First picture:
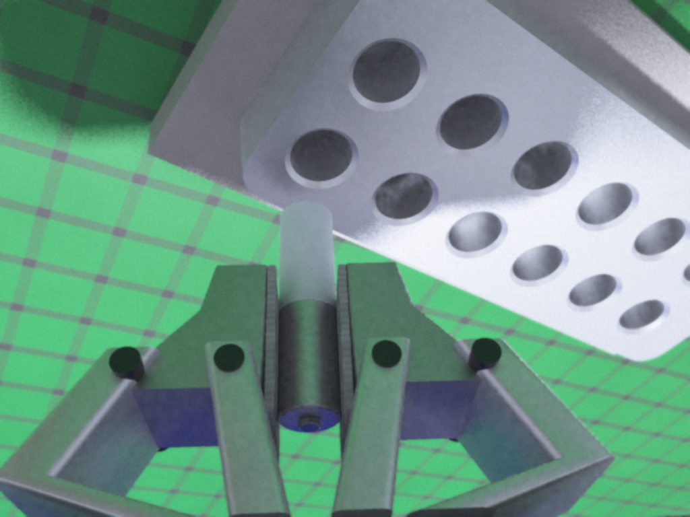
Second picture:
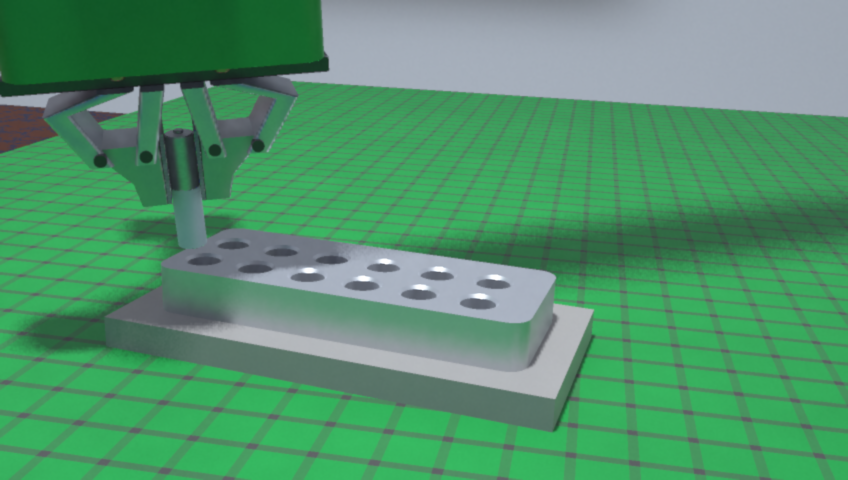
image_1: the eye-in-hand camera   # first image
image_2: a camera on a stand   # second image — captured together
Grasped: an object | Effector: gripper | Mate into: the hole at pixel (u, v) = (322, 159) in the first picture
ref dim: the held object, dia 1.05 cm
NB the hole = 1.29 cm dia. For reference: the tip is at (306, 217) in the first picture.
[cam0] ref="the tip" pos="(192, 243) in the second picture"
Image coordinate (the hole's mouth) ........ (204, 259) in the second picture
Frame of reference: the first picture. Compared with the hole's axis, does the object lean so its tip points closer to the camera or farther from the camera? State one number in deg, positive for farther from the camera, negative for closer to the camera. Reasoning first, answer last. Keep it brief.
Tip at (306, 217)
30 mm back along its center line: (308, 345)
If it were straight, that would be at (322, 332)
The difference has a component of 12.6 px farther from the camera
At about 3.63 px/mm, that's 12.6 / 3.63 = 3.5 mm
Its back end leans asin(3.5 / 30) = 7° that way, so its tip points closer to the camera
Final answer: -7
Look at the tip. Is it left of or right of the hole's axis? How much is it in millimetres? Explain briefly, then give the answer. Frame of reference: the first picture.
Tip at (306, 217), hole at (322, 159)
Gap along the axis ≈ 8.9 mm
Pushed straight in, it lands at (302, 189)
Its miss has a component of 24.6 px left
Scale that way ≈ 4.82 px/mm
Offset = 24.6 / 4.82 = 5.1 mm
Final answer: left, 5.1 mm
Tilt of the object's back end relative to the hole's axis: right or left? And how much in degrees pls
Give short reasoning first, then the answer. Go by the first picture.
Tip at (306, 217)
30 mm back along its center line: (308, 345)
If it were straight, that would be at (322, 332)
The difference has a component of 16.9 px left
At about 5.8 px/mm, that's 16.9 / 5.8 = 2.9 mm
Its back end leans asin(2.9 / 30) = 6° that way, so its tip points right
Final answer: left, 6°
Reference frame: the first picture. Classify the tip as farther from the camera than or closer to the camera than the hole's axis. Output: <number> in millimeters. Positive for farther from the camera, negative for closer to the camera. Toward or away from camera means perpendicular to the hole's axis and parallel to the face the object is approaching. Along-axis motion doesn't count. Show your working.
The first picture: tip at (306, 217), hole at (322, 159)
The second picture: tip at (192, 243), hole at (204, 259)
Let g be the gap along the axis, d the offset away from the first picture's camera, and s the offset to the right in the first picture
s ≈ -5.1 mm
In the first picture it looks 10.7 mm out along the axis: 0.6 g + 0.8 d + 0.02 s = 10.7
In the second picture it looks 6.0 mm out along the axis: 0.95 g - 0.31 d + 0.05 s = 6.0
Solving: g = 8.8 mm, d = 6.9 mm
Final answer: +6.9
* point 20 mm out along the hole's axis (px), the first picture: (334, 224)
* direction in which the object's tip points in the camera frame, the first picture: [-0.05, -0.79, 0.62]
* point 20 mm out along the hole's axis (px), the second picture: (202, 209)
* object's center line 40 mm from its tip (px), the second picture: (179, 143)
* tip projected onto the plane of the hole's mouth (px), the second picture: (193, 265)
